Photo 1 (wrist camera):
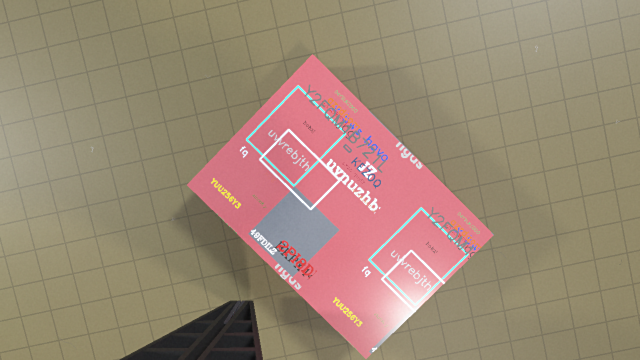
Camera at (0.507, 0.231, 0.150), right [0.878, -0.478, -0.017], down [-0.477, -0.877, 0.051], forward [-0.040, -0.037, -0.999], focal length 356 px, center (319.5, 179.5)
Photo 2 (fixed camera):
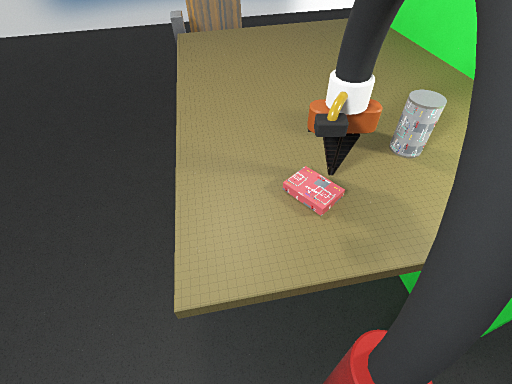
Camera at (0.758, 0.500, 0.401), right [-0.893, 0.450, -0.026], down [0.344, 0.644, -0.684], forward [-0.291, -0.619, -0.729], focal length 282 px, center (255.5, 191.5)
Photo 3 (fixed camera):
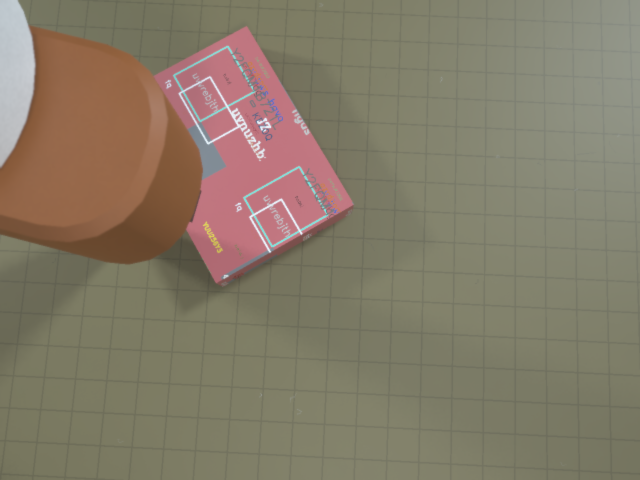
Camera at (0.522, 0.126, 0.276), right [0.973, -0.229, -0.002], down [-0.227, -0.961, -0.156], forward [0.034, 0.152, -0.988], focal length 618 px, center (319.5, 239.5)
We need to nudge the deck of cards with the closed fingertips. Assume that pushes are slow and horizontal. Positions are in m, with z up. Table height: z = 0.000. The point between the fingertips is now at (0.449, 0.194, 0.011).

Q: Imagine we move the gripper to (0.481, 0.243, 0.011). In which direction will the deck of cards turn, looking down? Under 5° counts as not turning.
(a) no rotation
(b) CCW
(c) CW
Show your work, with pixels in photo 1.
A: The push goes from (241, 313) to (252, 166).
In photo 1, it goes mostly up.
The center of mass is at (338, 206).
The push's line passes left of the center of mass.
Pushing up, left of the center of mass, turns it clockwise.
Answer: c

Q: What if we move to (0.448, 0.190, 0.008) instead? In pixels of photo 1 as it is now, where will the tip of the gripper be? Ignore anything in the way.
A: (247, 318)

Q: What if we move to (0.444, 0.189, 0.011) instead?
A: (237, 329)
